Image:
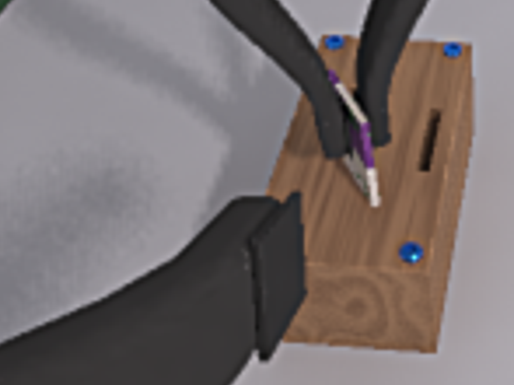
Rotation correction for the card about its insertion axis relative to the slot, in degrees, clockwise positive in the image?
+35
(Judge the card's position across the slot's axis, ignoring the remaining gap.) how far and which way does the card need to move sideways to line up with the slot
21 mm right
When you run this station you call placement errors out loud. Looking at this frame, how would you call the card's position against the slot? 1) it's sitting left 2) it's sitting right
1
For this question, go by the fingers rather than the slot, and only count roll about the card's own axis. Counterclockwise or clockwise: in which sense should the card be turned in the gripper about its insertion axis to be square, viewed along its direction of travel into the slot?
Clockwise
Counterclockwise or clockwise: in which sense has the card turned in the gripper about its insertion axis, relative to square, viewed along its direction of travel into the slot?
Counterclockwise
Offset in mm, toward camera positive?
13 mm
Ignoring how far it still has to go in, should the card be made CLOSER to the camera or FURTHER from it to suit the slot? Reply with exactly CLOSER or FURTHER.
FURTHER
